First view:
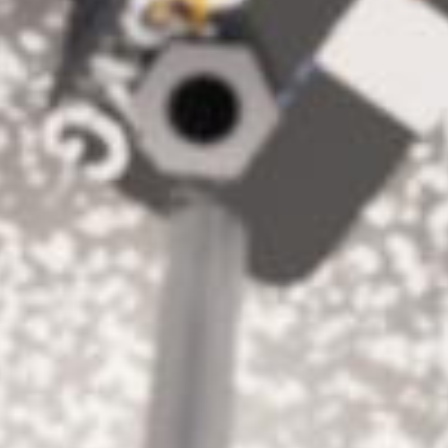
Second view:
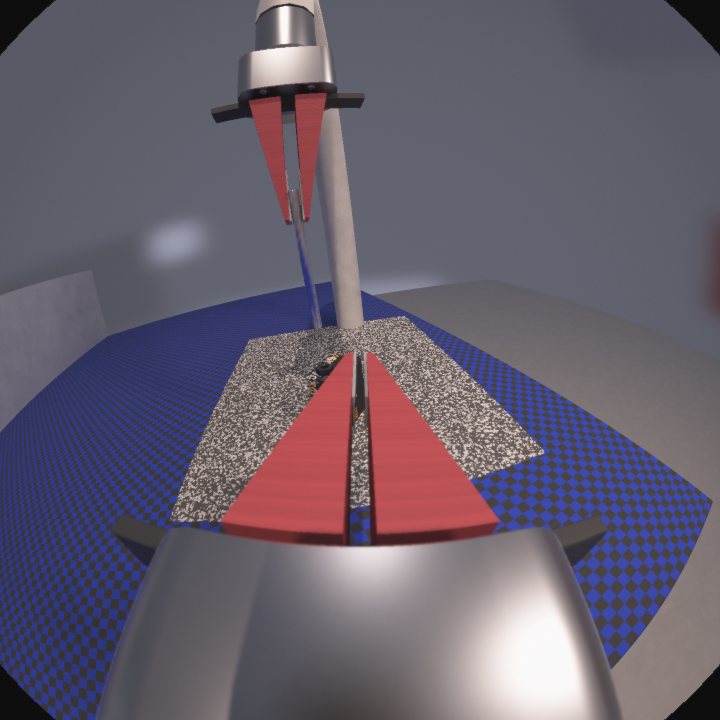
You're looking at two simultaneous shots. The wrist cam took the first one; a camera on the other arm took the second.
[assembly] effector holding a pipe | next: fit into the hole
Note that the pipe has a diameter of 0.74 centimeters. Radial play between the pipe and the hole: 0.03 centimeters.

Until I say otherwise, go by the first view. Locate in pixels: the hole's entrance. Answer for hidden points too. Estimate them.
(203, 109)

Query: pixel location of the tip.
(205, 238)

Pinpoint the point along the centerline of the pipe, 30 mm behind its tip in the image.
(190, 415)

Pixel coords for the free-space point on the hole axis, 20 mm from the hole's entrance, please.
(205, 150)

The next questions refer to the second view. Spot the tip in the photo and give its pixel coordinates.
(317, 326)

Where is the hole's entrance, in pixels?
(324, 366)

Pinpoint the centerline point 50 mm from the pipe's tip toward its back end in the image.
(307, 271)

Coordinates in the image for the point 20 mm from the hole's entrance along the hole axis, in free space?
(320, 346)

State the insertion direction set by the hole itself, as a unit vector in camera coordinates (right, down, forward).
[0.10, 0.90, 0.42]

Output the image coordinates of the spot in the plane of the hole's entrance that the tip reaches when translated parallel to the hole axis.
(324, 368)

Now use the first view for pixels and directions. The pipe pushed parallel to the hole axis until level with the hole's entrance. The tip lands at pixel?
(203, 144)

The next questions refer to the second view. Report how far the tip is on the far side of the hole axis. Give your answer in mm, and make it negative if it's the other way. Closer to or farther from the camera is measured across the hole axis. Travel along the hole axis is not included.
-3.9

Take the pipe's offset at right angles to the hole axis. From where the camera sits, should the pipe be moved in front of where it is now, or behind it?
behind

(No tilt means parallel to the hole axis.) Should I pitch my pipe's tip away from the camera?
No.

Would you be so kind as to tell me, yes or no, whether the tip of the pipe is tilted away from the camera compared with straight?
Yes

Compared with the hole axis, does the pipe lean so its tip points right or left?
Right

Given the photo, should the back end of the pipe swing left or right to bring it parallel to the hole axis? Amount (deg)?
Right, 2.2°
